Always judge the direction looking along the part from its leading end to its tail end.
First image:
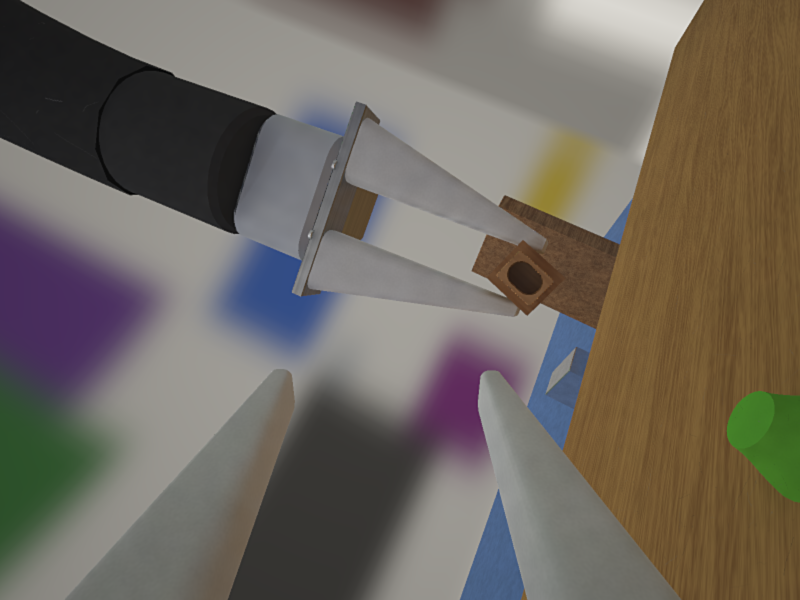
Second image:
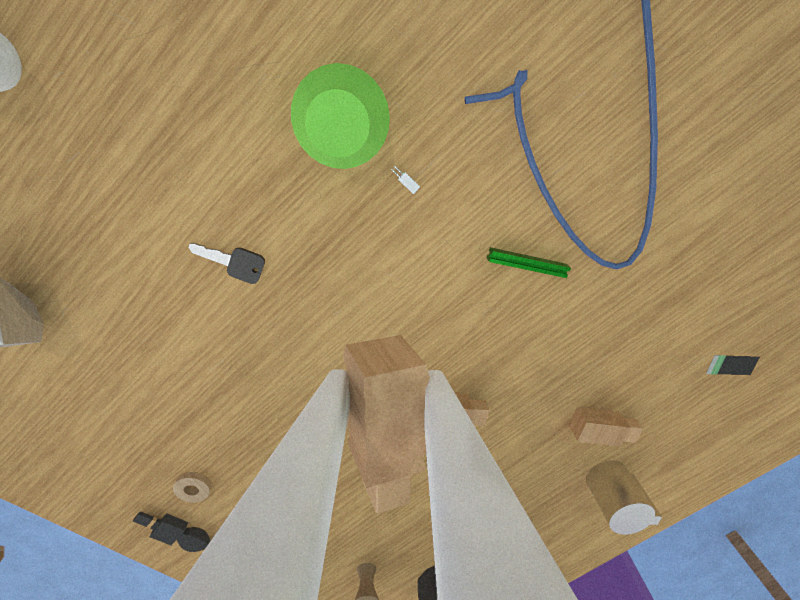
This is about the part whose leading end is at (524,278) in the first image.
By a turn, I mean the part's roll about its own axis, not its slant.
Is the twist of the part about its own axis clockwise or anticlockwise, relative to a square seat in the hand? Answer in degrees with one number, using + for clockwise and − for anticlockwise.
22
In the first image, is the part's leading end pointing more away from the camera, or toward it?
toward
